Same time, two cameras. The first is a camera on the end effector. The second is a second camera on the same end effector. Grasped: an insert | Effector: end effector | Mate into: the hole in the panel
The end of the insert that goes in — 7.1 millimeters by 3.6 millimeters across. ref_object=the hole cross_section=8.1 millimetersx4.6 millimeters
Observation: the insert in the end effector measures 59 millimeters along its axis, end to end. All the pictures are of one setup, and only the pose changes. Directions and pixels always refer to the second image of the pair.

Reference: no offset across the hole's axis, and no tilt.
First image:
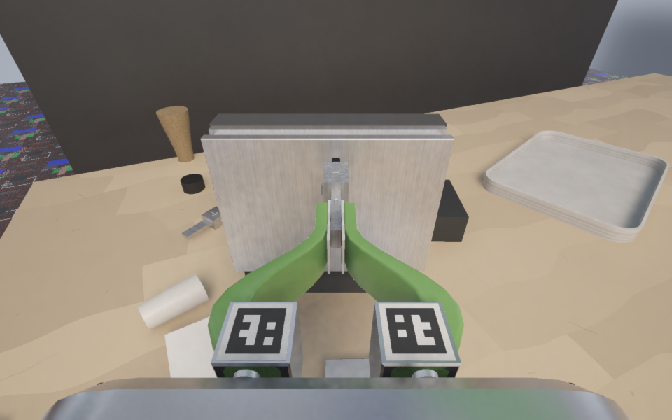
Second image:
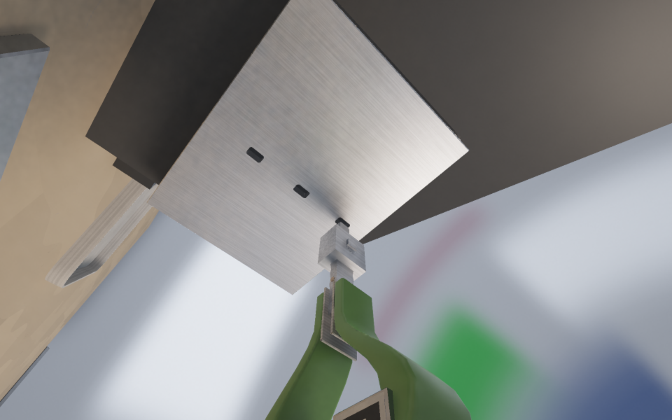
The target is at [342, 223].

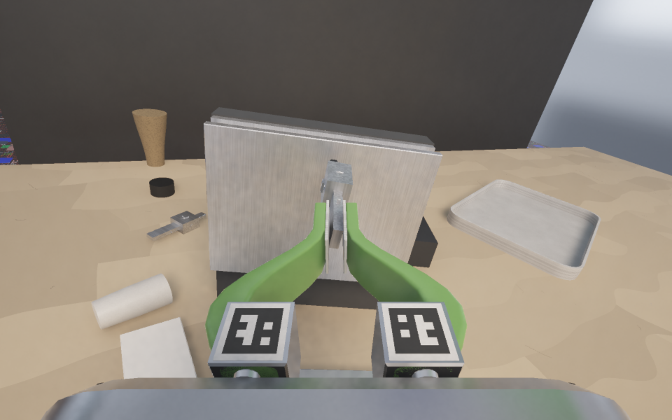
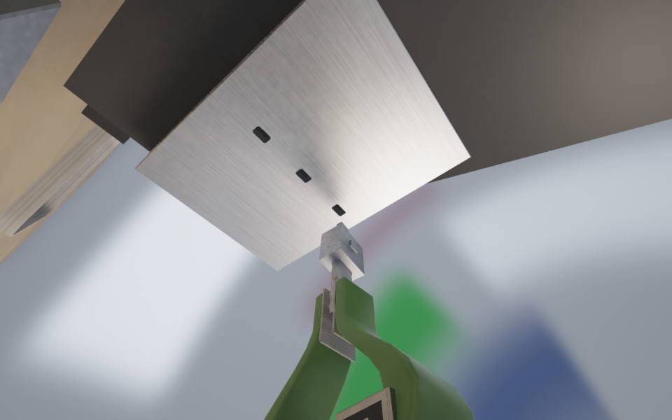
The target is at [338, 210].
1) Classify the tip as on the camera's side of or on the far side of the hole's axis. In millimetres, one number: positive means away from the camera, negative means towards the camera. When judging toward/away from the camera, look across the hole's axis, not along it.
3.3

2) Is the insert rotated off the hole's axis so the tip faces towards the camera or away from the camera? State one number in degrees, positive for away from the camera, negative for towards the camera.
7

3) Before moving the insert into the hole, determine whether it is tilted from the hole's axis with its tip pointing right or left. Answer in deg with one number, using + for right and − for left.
2
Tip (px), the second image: [342, 226]

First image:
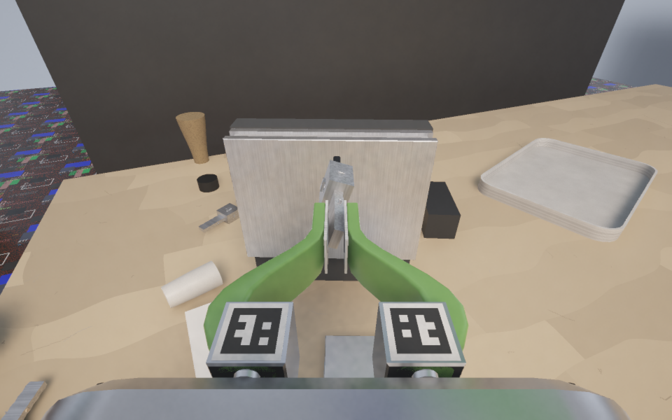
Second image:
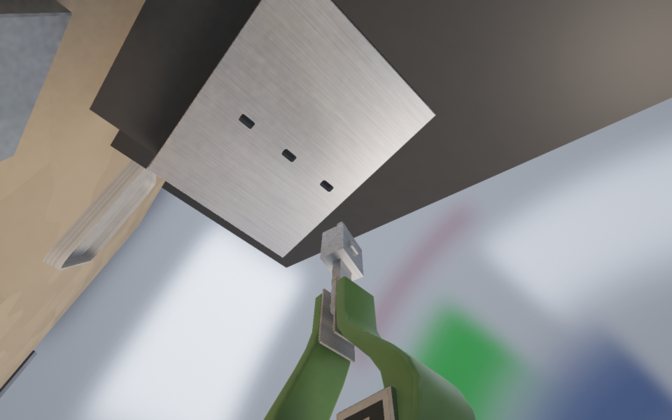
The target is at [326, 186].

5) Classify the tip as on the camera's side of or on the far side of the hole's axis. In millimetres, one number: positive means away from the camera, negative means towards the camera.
8.1

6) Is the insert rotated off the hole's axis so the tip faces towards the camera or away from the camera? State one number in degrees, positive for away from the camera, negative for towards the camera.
0

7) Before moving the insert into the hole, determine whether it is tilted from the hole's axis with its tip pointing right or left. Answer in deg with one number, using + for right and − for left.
2
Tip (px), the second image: [342, 226]
